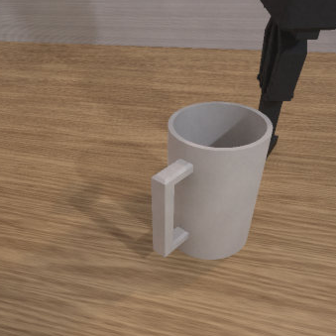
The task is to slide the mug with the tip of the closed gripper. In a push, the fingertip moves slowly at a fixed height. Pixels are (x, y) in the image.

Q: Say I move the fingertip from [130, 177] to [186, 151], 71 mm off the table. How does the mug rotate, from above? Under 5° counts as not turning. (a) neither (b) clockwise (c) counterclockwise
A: b
